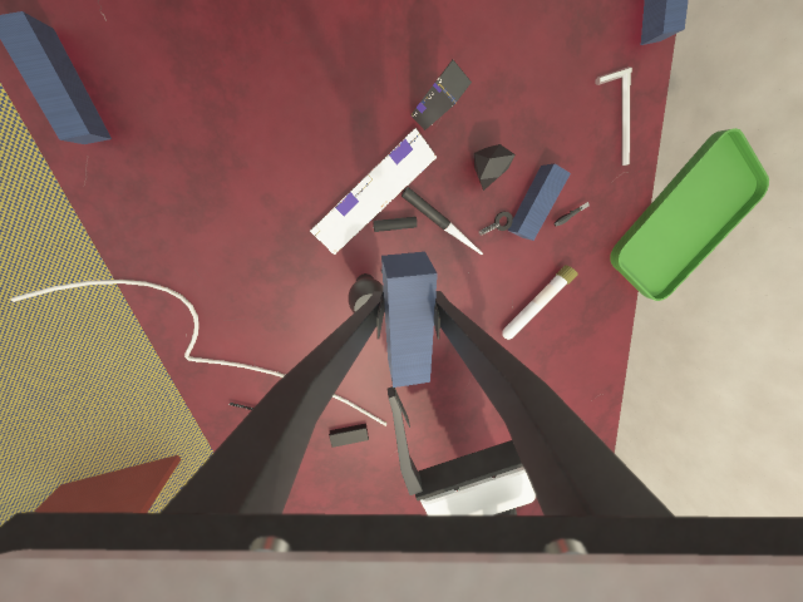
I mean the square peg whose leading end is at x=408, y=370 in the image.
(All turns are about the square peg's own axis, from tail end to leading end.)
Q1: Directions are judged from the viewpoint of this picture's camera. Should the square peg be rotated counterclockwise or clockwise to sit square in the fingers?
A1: Clockwise
